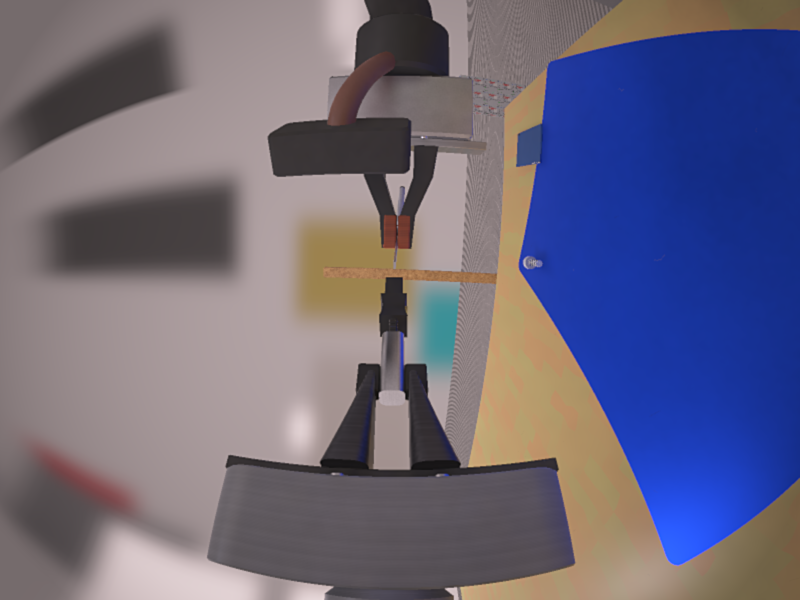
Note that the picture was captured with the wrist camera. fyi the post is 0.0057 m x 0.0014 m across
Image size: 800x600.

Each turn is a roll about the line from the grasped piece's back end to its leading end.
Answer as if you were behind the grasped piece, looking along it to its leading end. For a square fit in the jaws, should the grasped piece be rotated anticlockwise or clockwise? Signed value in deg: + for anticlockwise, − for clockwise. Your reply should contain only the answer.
0
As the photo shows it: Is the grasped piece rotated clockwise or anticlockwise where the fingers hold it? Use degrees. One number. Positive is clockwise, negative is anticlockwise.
0
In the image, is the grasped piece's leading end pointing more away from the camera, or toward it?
Away
